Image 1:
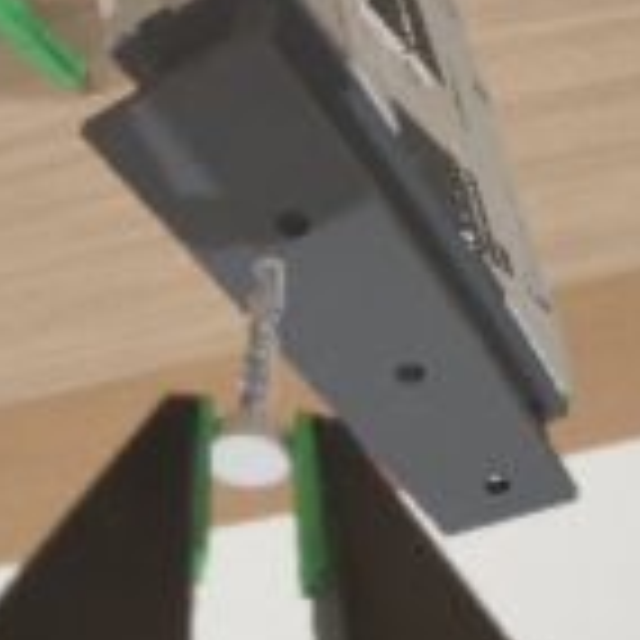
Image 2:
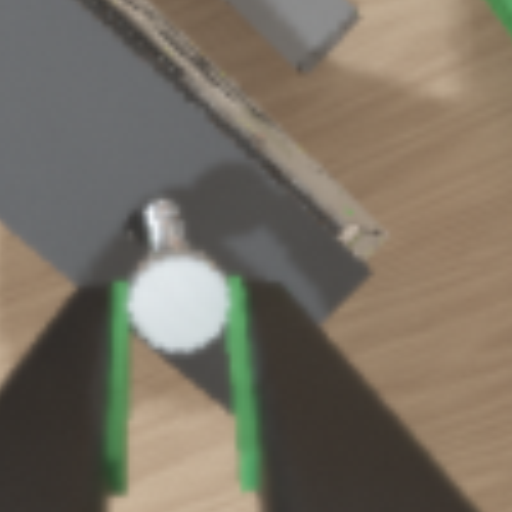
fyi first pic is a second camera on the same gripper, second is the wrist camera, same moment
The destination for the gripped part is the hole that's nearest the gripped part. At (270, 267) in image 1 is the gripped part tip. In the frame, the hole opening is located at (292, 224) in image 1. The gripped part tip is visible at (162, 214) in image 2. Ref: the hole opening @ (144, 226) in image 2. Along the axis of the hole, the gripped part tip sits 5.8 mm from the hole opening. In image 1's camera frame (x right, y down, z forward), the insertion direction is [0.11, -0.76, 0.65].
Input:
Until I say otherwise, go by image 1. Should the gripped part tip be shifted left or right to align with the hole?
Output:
Right

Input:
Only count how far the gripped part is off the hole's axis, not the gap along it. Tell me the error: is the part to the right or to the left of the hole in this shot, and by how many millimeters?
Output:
To the left, 2.4 millimeters

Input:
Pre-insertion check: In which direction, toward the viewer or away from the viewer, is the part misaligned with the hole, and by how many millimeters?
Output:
Away from the viewer, 2.8 mm
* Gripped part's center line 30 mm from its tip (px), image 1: (248, 453)
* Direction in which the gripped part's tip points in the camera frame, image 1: [0.11, -0.76, 0.65]
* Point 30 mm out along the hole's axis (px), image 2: (156, 310)
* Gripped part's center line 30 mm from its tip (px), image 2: (178, 301)
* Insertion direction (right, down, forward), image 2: [-0.05, -0.31, 0.95]
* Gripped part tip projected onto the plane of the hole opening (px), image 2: (159, 202)
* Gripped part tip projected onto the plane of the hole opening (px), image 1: (273, 238)
